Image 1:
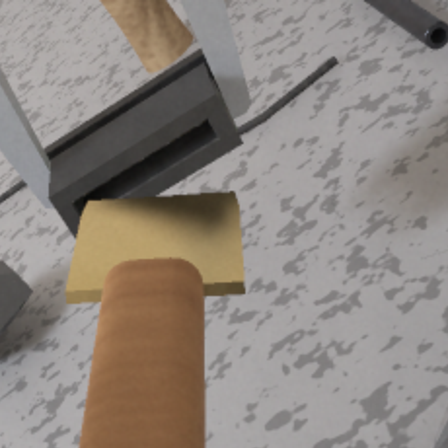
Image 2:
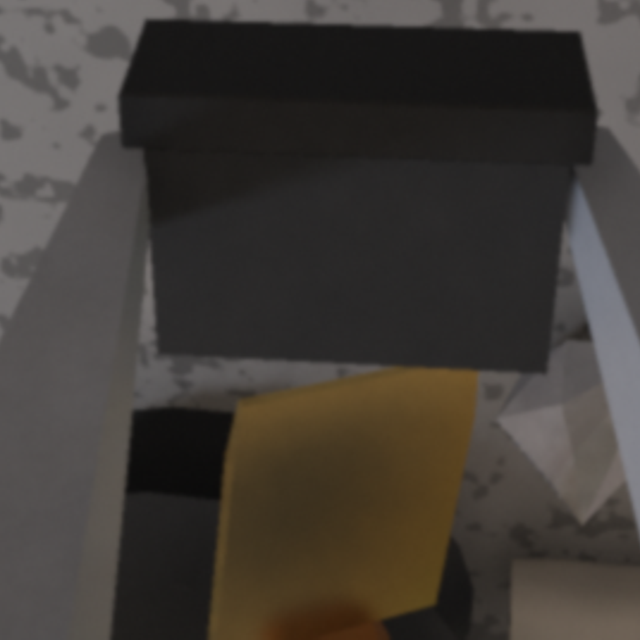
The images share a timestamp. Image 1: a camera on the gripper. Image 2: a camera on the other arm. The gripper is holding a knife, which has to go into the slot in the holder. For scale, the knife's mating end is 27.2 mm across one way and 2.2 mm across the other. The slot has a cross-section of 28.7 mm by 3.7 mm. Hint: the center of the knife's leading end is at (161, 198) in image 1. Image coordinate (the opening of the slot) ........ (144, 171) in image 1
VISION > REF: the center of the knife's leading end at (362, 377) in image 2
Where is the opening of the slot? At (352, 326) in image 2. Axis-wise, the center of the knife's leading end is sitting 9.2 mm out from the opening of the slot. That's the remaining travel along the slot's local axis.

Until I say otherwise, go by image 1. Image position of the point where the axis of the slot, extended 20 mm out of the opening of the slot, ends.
(149, 208)
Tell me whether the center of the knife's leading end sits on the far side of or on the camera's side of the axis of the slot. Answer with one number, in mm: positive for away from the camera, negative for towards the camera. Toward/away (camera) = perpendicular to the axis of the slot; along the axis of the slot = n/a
2.6
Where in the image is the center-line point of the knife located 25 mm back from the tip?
(156, 258)
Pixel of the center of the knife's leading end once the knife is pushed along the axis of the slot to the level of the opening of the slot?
(158, 182)
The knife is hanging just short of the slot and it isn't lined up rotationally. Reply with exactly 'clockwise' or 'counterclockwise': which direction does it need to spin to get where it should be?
counterclockwise
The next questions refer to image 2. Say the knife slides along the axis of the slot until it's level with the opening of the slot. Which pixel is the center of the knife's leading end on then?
(364, 305)
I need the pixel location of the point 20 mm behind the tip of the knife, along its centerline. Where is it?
(340, 518)
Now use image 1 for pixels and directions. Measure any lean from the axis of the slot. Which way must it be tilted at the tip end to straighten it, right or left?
left
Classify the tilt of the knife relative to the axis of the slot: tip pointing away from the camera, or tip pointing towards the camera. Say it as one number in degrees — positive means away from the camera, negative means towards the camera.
-2
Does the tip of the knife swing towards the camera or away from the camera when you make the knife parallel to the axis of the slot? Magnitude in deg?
2° away
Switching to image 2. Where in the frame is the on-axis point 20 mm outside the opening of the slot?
(349, 479)
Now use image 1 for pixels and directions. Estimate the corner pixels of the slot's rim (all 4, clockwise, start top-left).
(73, 203), (207, 120), (217, 137), (83, 219)
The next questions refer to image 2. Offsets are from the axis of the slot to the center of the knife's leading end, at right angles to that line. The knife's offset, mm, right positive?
1.2 mm
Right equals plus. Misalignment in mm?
1.2 mm
